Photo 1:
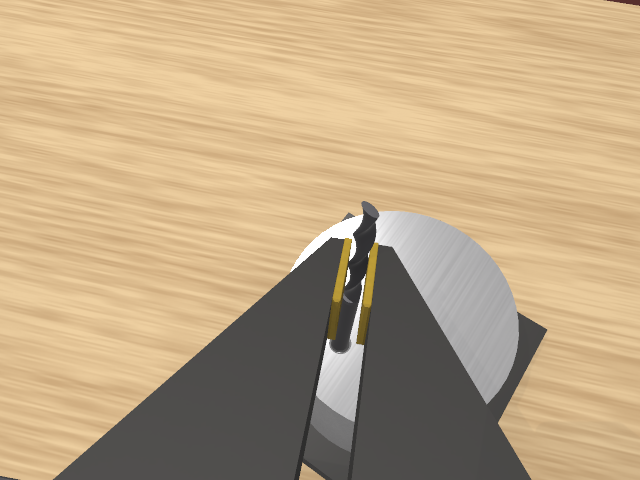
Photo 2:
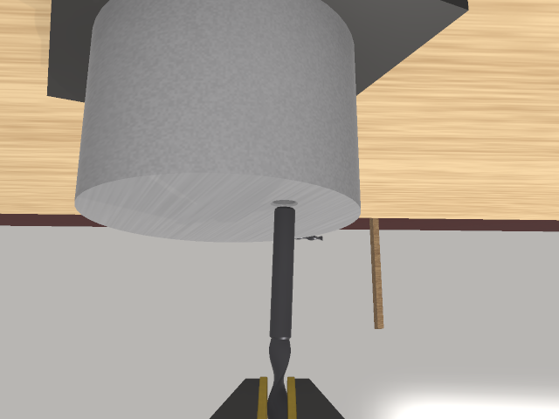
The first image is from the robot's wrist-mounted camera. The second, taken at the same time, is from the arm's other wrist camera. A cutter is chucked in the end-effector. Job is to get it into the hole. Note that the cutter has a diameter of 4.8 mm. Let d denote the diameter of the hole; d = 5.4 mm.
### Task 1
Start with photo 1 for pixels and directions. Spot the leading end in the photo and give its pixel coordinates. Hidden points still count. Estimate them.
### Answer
(339, 343)
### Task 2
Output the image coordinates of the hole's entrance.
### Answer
(340, 343)
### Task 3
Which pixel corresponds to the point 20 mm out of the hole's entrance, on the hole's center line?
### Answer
(343, 317)
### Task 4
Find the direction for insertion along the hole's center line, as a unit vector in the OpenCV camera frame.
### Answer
[-0.01, 0.48, 0.87]
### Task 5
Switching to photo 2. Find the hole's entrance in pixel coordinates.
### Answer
(284, 203)
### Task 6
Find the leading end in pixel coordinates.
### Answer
(285, 208)
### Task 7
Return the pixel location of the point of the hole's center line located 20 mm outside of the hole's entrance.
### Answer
(284, 291)
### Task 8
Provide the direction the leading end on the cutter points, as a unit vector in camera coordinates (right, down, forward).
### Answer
[0.04, -0.98, 0.17]
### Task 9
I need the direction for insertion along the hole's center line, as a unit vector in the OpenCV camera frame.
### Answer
[0.00, -0.97, 0.25]
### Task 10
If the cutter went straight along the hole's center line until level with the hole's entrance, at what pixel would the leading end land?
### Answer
(285, 203)
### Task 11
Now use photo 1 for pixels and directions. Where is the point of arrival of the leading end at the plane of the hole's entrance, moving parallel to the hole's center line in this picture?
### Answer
(339, 344)
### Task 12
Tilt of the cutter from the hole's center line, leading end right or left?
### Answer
left
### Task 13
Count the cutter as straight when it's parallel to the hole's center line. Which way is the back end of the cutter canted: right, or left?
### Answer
It's canted right.
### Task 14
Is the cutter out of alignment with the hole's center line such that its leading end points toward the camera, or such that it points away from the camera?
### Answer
toward
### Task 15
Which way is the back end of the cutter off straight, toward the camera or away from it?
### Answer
Away from the camera, by 5°.
